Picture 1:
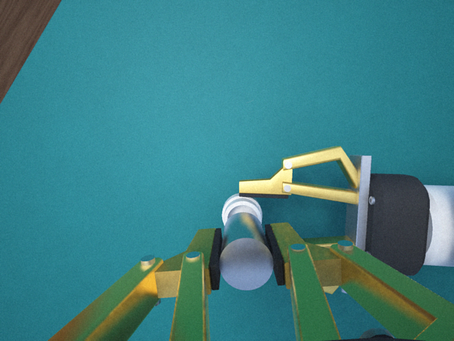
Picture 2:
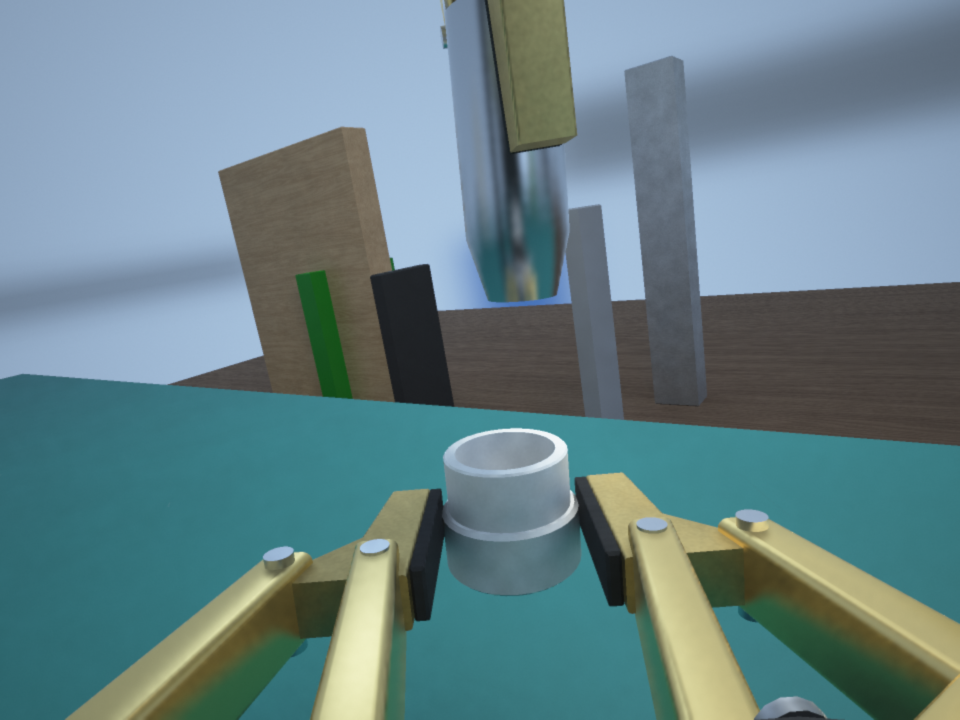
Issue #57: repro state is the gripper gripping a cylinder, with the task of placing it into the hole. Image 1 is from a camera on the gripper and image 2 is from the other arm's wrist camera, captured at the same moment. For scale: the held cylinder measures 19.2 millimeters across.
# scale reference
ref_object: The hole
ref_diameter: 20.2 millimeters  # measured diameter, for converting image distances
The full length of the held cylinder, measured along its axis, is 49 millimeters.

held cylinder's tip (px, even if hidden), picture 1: (242, 224)
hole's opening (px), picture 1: (242, 220)
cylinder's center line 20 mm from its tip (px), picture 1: (243, 236)
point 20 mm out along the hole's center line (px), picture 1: (243, 229)
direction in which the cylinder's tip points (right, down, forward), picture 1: [0.03, -0.09, 1.00]
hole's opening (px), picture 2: (504, 449)
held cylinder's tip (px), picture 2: (522, 297)
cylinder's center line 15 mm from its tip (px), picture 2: (516, 216)
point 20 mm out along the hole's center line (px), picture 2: (496, 351)
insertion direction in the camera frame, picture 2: [0.09, 0.97, 0.22]
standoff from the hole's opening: 29.9 mm
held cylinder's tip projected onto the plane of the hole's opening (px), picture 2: (533, 445)
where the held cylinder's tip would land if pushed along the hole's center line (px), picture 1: (241, 211)
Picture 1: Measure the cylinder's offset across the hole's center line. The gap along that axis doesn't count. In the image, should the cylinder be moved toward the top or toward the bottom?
Bottom
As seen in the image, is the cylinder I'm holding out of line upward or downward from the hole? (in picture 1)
upward
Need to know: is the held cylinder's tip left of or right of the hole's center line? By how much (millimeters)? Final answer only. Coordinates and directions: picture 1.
0.7 mm left
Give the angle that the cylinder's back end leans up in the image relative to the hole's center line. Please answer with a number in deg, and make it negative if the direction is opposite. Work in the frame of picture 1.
0
